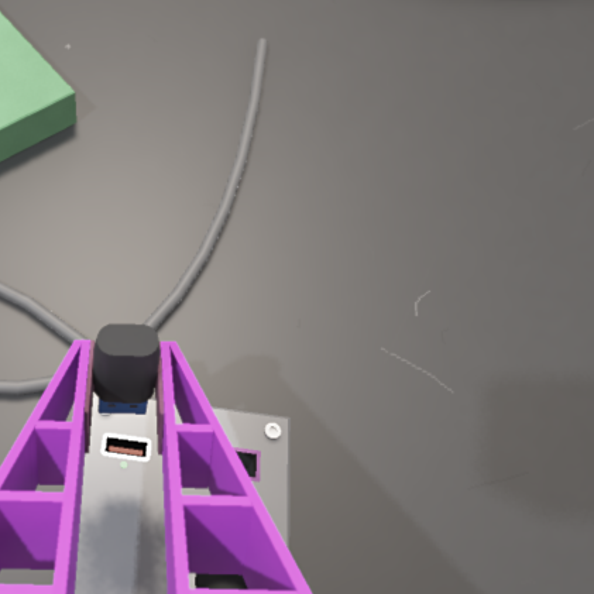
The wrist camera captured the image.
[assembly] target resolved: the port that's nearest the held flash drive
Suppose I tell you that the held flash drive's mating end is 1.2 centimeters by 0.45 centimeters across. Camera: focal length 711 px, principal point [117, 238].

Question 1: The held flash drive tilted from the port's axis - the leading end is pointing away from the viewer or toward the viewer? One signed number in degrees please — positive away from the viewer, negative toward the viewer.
-1
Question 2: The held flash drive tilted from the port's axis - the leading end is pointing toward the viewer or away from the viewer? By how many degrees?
1° toward
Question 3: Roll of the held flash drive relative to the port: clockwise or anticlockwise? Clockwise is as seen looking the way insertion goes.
anticlockwise
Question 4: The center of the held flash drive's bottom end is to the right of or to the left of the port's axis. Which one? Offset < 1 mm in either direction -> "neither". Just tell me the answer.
left
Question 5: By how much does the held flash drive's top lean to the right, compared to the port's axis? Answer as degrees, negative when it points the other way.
1
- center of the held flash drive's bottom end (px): [122, 405]
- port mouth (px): [126, 447]
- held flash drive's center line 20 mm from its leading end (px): [125, 374]
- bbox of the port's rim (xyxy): [104, 436, 148, 458]
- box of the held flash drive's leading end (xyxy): [98, 396, 146, 415]
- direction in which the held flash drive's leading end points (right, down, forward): [-0.02, 0.56, 0.83]
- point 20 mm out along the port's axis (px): [128, 424]
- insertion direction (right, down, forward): [-0.01, 0.55, 0.84]
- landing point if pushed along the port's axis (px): [120, 444]
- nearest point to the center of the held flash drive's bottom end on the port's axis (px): [129, 408]
